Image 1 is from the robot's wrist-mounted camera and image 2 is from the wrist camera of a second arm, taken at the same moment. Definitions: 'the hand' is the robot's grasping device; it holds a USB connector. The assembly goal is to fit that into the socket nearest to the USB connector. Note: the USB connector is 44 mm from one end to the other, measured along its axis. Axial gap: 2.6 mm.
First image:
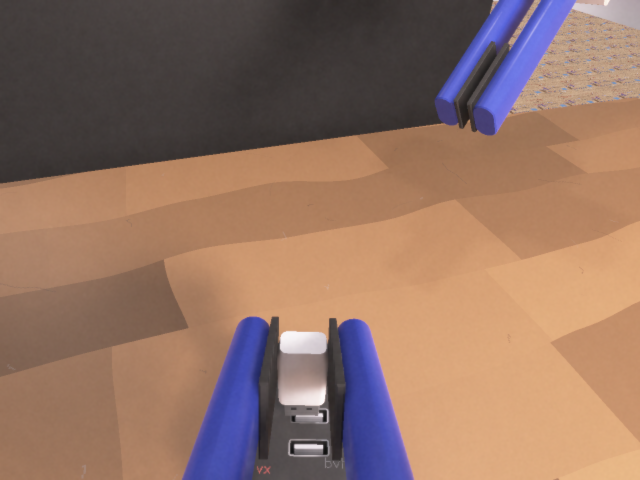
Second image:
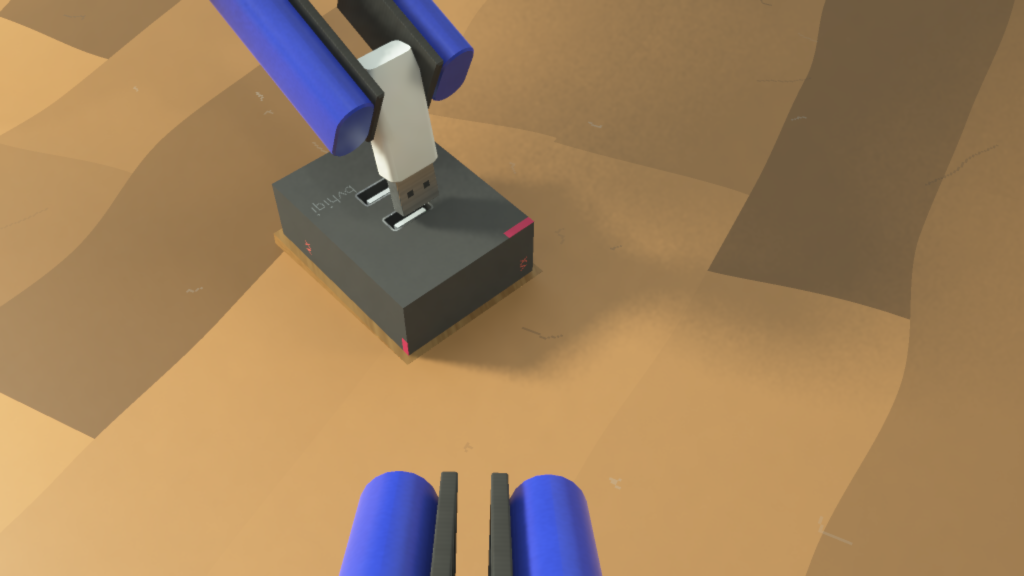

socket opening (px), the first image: (309, 415)
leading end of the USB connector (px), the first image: (301, 409)
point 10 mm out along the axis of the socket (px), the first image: (310, 398)
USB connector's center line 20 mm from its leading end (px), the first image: (302, 382)
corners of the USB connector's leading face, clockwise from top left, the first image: (284, 402), (318, 403), (318, 416), (284, 415)
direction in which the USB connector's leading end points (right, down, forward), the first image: [-0.04, 0.70, 0.71]
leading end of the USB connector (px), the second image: (417, 203)
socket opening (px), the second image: (407, 213)
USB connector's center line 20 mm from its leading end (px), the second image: (402, 140)
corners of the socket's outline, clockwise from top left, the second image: (383, 219), (420, 197), (432, 207), (395, 230)
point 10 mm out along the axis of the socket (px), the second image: (405, 186)
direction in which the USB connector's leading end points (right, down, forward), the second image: [0.12, 0.73, 0.67]
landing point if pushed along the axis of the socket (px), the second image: (417, 209)
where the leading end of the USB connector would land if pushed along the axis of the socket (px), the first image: (301, 413)

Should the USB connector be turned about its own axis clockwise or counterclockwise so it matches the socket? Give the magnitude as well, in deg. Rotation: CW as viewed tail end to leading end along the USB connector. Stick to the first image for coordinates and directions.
0°

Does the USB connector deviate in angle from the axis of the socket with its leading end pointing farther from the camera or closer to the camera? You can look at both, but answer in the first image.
farther

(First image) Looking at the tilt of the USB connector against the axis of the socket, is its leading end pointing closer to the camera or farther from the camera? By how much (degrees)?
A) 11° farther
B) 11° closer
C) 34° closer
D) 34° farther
A

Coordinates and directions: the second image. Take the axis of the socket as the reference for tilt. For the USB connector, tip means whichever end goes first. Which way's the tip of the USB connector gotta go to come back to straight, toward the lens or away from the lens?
Away
